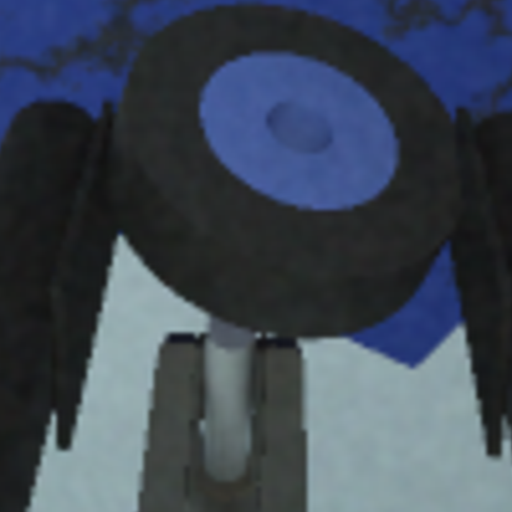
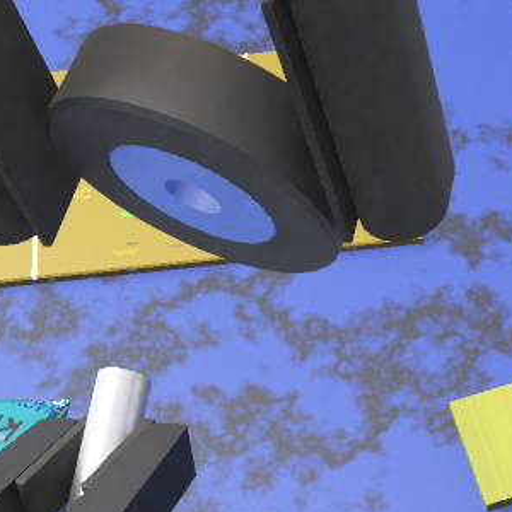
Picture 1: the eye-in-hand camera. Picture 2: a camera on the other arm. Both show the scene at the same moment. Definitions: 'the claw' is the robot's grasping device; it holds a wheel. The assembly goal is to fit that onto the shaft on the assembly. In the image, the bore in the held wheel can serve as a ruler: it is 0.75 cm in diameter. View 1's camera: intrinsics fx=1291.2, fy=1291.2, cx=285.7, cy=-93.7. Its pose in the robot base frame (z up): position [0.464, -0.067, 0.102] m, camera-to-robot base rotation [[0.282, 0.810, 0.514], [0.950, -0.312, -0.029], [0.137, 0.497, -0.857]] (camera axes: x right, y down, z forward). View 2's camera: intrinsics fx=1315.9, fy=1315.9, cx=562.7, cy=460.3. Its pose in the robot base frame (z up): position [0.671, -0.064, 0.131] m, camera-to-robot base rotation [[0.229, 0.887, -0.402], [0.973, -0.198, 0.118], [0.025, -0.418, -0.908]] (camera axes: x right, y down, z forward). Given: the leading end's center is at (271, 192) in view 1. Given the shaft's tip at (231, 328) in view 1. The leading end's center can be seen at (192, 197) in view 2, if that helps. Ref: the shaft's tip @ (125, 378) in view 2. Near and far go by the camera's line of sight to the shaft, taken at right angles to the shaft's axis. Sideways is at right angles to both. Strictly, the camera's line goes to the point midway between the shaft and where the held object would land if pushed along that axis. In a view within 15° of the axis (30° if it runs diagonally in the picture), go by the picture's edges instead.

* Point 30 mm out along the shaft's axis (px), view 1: (239, 158)
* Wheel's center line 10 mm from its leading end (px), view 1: (297, 133)
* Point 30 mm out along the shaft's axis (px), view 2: (173, 162)
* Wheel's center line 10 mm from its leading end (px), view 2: (224, 130)
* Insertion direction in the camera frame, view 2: [-0.10, 0.94, -0.33]
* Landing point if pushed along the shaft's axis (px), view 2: (153, 378)
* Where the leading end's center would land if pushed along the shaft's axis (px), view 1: (261, 331)
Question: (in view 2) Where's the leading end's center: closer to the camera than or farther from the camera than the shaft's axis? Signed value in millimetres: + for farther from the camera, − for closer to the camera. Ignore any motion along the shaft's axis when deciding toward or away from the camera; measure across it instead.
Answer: -2.0
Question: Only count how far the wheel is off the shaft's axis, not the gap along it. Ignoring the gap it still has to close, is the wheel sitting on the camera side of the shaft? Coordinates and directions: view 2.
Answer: Yes
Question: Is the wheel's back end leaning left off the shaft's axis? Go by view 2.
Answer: No
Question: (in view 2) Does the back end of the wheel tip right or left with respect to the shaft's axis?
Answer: Right
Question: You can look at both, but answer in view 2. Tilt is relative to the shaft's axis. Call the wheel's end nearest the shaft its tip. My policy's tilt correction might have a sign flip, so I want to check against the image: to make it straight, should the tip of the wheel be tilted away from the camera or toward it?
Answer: The tip should be tilted toward the camera.
